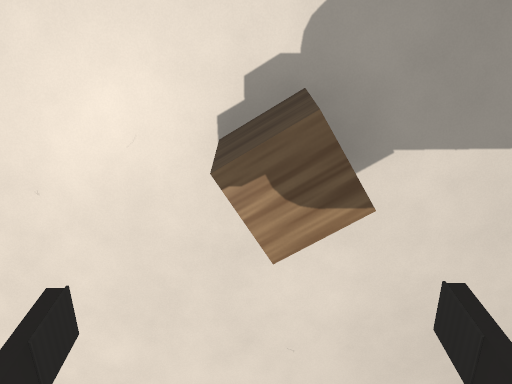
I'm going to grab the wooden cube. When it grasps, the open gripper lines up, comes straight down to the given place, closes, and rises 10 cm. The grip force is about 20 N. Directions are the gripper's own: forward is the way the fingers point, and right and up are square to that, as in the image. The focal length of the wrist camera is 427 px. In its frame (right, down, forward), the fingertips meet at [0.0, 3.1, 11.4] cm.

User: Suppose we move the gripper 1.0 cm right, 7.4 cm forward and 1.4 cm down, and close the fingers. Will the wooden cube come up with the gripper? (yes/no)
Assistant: no

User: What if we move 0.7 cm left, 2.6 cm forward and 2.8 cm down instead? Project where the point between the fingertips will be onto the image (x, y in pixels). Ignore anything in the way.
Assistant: [235, 325]

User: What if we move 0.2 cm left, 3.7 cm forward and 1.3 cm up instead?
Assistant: [248, 206]

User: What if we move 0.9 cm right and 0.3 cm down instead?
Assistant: [288, 315]
